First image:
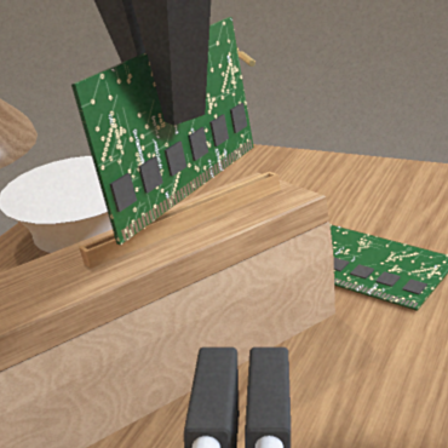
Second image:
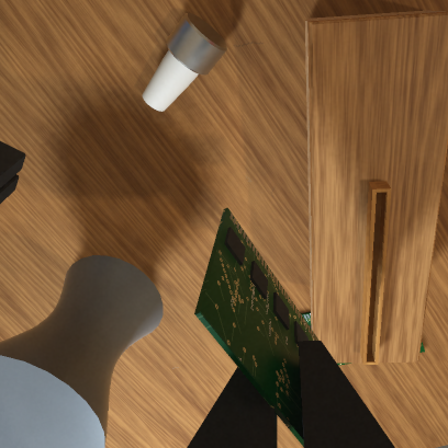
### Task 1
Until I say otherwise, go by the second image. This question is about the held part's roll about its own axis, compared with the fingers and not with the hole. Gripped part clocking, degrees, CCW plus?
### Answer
+26.5°
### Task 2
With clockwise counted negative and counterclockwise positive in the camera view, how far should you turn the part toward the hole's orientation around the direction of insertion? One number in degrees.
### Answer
-26.5°
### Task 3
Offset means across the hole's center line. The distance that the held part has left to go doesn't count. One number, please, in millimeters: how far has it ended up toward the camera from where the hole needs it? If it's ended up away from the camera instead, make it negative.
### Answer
+18.0 mm
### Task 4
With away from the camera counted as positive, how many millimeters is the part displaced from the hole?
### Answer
-18.0 mm
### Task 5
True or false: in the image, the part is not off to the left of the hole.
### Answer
False
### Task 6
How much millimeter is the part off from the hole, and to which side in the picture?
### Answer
33.8 mm to the left
